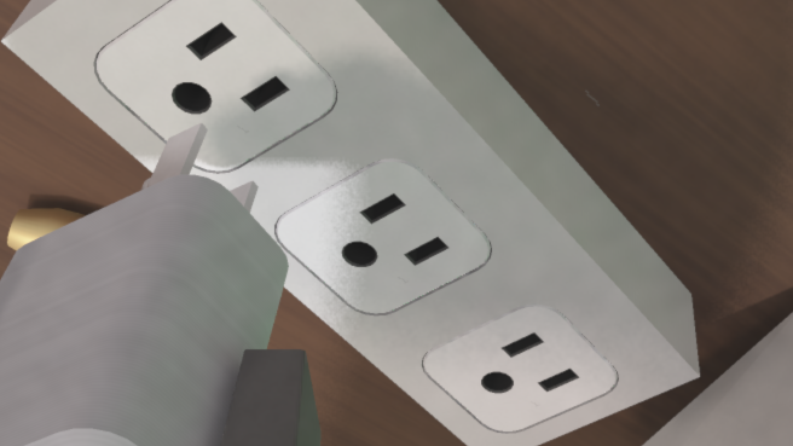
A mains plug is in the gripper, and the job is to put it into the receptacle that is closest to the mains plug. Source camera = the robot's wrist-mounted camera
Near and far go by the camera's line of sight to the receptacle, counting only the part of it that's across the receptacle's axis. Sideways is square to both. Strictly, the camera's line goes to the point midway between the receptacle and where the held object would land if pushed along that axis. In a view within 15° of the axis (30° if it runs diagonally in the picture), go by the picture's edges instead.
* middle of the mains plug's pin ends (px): [188, 173]
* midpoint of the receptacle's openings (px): [216, 82]
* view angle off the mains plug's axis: 42.0°
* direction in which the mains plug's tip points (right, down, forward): [0.01, -0.60, 0.80]
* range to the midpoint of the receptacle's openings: 20.2 cm
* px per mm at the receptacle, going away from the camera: 4.7
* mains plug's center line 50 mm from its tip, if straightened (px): [78, 432]
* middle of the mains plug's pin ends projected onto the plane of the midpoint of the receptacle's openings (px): [219, 100]
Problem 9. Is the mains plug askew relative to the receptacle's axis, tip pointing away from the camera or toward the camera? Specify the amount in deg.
away, 1.0°
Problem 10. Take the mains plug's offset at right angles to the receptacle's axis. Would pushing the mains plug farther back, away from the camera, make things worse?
Yes
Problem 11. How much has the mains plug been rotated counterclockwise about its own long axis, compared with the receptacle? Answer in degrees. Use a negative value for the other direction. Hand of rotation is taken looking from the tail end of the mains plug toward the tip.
-6.8
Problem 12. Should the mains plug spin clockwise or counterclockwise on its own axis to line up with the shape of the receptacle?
counterclockwise
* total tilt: 1.1°
